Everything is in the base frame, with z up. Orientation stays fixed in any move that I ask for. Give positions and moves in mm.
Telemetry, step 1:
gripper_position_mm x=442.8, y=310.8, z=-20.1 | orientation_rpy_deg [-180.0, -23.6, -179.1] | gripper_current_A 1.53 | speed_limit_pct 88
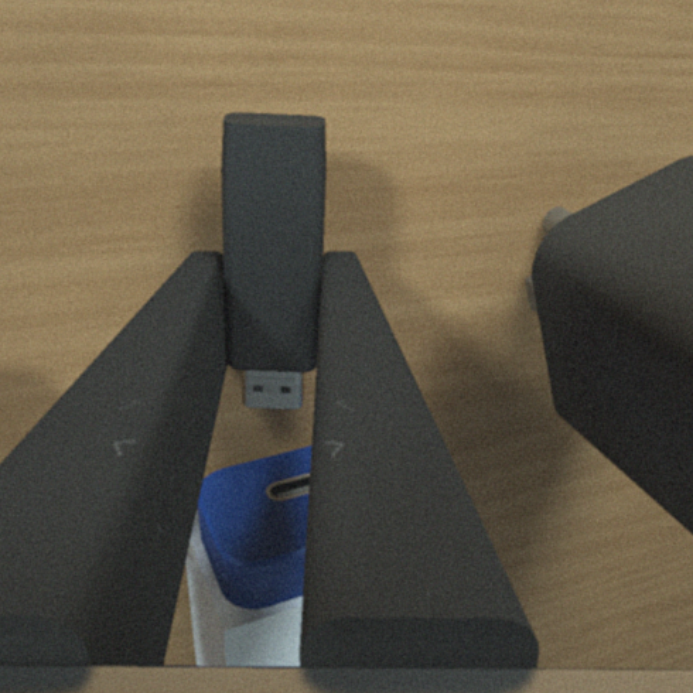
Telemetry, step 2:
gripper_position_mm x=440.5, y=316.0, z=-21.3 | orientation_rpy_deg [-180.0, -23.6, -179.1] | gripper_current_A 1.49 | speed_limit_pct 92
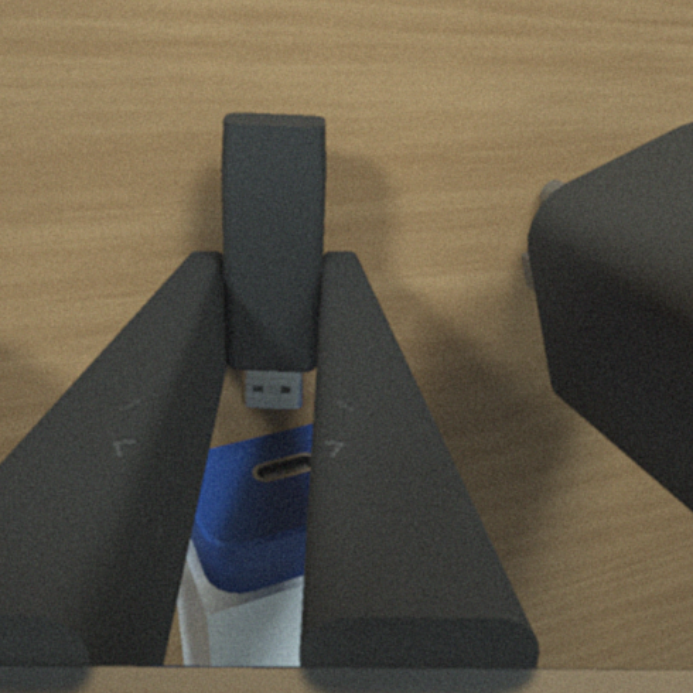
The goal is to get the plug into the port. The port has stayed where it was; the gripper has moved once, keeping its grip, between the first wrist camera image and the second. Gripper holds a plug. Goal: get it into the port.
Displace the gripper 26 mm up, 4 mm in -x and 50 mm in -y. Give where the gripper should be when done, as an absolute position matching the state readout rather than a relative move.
x=436.5, y=266.0, z=4.7
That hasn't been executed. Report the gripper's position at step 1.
x=442.8, y=310.8, z=-20.1
